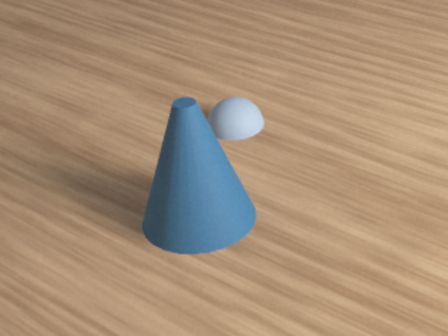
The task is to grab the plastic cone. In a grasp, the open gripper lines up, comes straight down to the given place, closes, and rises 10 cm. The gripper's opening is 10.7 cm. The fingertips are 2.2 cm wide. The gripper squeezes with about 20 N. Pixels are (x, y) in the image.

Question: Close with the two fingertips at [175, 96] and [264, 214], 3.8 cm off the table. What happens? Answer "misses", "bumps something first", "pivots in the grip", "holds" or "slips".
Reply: holds
